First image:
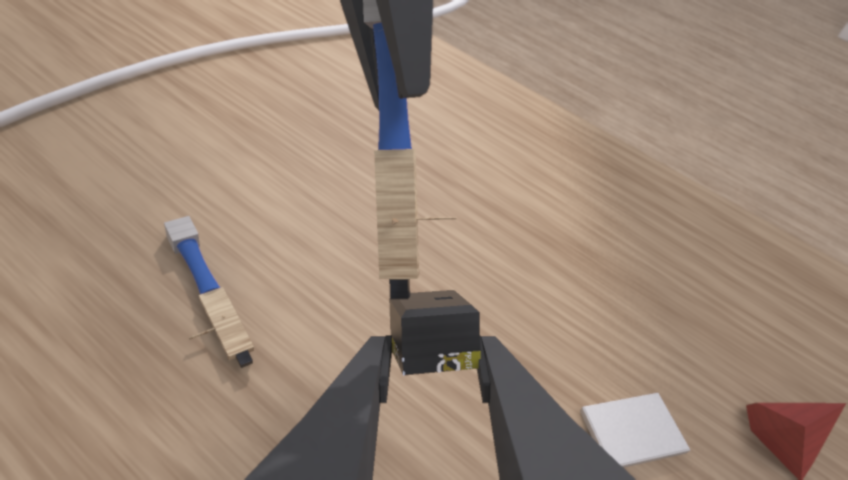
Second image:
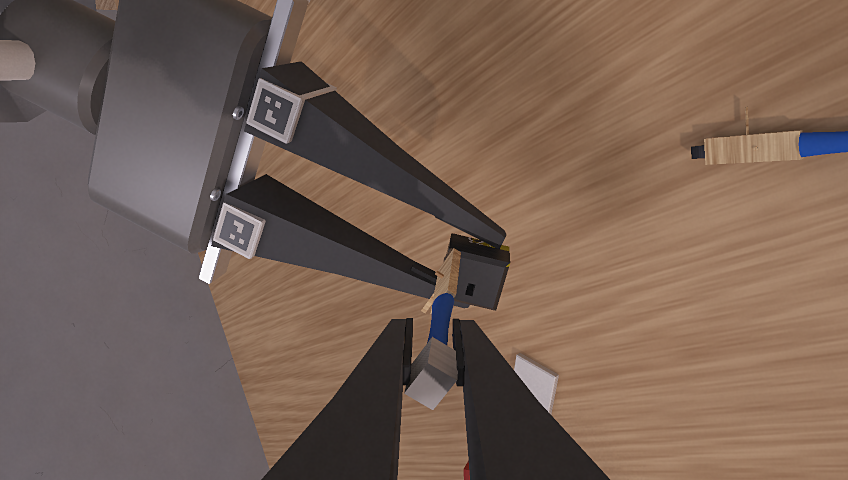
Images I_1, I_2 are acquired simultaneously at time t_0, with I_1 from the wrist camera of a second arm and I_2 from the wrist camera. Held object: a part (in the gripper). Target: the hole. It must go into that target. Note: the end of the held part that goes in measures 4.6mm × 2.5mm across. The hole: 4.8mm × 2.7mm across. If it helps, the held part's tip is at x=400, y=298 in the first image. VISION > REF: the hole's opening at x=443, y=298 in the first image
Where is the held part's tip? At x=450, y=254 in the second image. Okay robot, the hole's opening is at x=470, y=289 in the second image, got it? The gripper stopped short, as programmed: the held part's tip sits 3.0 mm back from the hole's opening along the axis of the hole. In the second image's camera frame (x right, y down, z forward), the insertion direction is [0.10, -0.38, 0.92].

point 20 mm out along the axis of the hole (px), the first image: x=441, y=221
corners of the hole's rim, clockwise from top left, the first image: x=433, y=297, x=451, y=296, x=453, y=298, x=435, y=300
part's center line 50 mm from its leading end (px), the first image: x=392, y=85
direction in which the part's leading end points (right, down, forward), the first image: [0.03, 0.99, 0.13]
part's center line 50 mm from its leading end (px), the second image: x=439, y=330
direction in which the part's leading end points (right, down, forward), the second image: [0.10, -0.38, 0.92]
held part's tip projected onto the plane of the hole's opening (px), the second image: x=451, y=251
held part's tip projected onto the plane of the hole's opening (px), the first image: x=400, y=310

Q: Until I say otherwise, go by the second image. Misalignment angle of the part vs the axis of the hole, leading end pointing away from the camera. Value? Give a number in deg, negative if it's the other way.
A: 0

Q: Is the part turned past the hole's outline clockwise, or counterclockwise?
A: clockwise

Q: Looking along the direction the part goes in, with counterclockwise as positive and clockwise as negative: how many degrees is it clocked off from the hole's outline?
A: -20°

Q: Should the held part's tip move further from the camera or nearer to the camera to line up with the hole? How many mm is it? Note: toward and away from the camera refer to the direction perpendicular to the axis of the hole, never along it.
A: further, 14 mm

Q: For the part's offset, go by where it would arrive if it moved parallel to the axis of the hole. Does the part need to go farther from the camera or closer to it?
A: Farther from the camera, by 14 mm.

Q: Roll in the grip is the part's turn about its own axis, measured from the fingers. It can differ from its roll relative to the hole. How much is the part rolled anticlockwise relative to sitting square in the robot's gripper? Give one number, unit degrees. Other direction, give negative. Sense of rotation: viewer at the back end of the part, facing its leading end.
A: -31

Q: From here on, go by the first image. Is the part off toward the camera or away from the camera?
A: toward the camera

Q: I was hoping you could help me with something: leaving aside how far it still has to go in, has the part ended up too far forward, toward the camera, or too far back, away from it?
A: forward
